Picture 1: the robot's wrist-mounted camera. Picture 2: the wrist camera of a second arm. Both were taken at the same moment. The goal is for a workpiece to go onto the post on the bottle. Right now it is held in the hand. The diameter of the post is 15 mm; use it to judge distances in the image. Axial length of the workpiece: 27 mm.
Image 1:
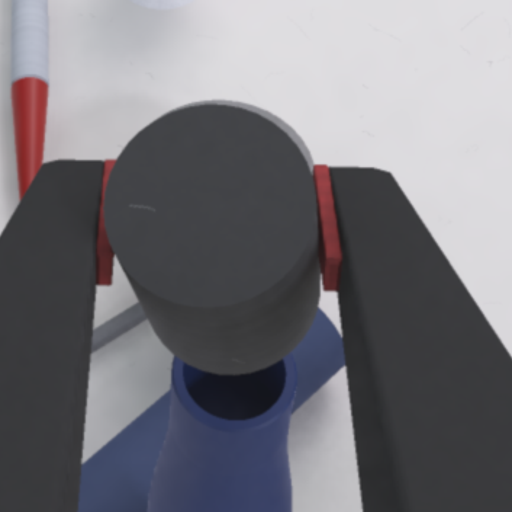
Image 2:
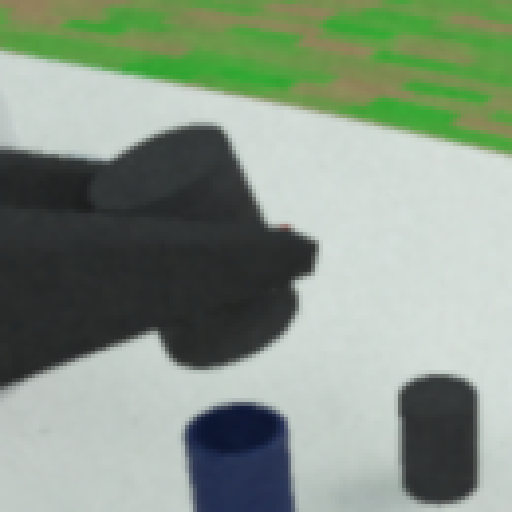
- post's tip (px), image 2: [235, 428]
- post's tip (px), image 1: [234, 371]
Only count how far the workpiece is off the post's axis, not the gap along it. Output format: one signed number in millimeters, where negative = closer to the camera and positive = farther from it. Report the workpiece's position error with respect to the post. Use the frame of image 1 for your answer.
2
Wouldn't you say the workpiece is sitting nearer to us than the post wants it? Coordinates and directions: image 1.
No
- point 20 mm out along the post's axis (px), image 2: [222, 304]
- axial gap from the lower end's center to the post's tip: 15 mm
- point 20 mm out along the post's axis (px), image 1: [244, 280]
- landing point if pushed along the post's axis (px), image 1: [224, 354]
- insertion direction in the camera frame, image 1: [-0.02, 0.68, 0.73]
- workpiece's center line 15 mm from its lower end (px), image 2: [191, 237]
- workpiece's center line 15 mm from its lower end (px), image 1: [219, 242]
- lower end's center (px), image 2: [233, 325]
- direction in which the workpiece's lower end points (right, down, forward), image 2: [0.31, 0.68, 0.66]
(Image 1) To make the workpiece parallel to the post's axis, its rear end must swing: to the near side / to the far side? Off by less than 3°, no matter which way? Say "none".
far side
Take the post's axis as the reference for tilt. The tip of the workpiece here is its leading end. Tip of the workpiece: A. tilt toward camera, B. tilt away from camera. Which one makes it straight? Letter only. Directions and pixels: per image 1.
A
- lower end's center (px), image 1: [231, 285]
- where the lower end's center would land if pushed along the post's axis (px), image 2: [243, 419]
